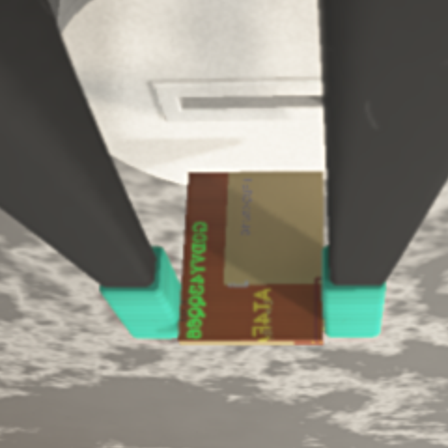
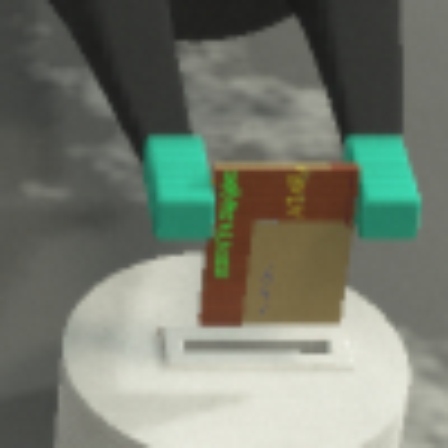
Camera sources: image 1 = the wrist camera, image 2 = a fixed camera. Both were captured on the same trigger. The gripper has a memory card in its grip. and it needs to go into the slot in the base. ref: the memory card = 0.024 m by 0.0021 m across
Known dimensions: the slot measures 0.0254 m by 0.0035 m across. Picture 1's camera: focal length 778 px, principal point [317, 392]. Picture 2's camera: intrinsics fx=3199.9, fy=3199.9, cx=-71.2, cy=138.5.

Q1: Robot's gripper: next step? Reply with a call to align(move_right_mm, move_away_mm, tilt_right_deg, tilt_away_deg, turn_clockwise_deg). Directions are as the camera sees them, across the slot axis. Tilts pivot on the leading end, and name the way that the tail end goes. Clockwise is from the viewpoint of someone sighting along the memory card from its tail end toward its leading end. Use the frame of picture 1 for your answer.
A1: align(-1.0, -6.3, 0, 1, 0)
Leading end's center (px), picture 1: [256, 173]
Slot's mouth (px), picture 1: [252, 103]
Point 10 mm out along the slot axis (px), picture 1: [251, 154]
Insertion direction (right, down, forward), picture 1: [0.00, -0.96, 0.27]
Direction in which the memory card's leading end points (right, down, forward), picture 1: [0.01, -0.96, 0.29]
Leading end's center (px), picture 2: [269, 322]
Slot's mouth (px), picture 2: [256, 345]
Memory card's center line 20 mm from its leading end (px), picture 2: [280, 226]
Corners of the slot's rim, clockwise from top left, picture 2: [182, 338], [328, 339], [331, 351], [185, 351]
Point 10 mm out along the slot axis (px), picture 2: [262, 299]
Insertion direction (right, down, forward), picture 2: [-0.04, 0.82, 0.57]
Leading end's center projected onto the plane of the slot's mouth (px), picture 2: [263, 368]
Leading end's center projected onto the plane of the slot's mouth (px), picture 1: [257, 125]
